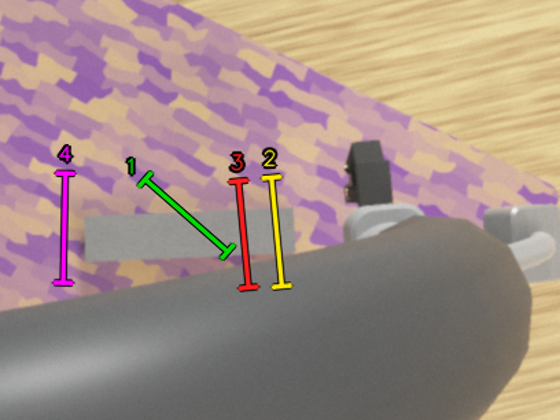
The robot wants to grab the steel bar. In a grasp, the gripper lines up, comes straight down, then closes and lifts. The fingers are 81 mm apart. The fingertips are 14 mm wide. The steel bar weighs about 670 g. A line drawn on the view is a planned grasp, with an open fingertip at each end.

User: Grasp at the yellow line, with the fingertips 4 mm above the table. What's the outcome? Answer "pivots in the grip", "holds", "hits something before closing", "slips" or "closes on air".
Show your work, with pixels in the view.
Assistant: Open fingertips: (271, 177) and (281, 286)
Way in: clear.
The fingers overlap it by 13 mm from their tips.
Width at the pads: 33 mm
Once gripped, the pads press on it head-on.
Weight: about 670 g
Center of mass: (190, 234), 64 mm horizontally from the middle of where it's gripped
That's more twist than the pads can resist.
Answer: pivots in the grip
